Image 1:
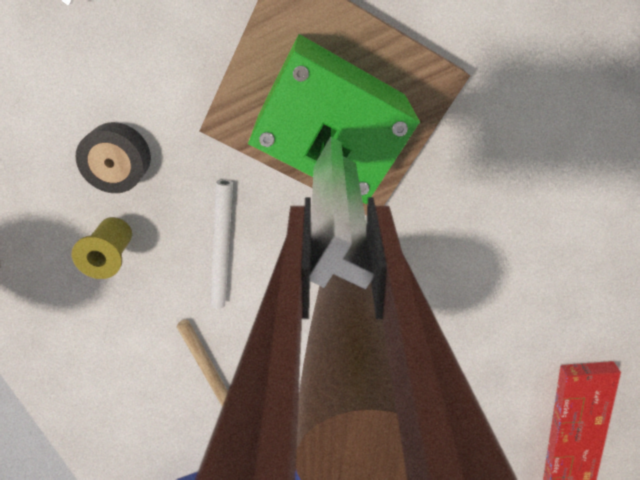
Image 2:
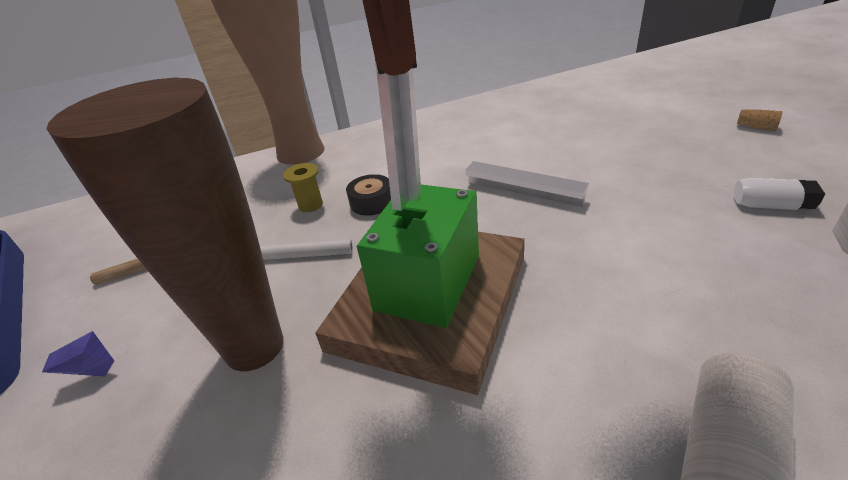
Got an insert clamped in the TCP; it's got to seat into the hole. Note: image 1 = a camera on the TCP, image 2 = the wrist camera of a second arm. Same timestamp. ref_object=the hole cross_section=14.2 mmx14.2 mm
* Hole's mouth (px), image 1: [331, 149]
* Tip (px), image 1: [337, 160]
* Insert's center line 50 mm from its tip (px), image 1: [341, 215]
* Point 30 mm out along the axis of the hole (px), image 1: [332, 179]
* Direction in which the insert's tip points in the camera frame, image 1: [0.01, -0.44, 0.90]
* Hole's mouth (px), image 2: [406, 217]
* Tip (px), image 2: [402, 202]
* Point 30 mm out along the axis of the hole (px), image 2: [397, 159]
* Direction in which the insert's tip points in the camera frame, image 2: [0.05, 0.79, 0.61]
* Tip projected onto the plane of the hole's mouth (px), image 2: [405, 220]
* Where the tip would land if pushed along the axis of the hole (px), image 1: [337, 150]
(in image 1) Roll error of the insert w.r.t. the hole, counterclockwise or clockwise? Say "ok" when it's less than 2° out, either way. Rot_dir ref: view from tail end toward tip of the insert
ok
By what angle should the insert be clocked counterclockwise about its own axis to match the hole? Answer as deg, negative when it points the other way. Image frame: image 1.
0
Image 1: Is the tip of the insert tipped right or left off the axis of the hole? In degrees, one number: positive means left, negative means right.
0
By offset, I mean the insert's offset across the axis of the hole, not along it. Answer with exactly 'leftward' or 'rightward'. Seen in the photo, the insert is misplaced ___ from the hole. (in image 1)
rightward
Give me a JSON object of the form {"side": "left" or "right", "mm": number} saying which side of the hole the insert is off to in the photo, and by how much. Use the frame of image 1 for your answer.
{"side": "right", "mm": 2.2}
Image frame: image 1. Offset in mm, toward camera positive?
-0.6 mm
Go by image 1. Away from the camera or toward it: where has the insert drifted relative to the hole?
Away from it
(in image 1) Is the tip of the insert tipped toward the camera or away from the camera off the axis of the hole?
Away
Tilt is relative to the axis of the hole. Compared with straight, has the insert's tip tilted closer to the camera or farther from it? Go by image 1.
Farther from the camera.
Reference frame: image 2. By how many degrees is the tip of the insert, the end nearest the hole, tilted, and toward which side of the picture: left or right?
3° to the left
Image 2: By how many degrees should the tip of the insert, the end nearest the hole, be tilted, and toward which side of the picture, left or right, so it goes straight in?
3° to the right
